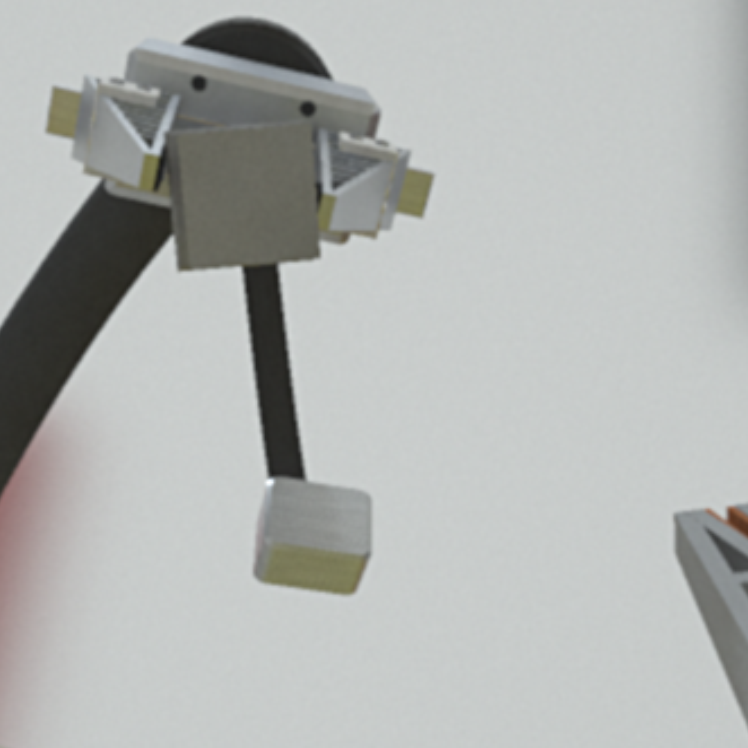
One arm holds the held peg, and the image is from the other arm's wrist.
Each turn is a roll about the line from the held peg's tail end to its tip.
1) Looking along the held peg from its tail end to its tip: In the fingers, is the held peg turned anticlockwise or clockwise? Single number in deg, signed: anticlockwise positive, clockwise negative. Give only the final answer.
-17
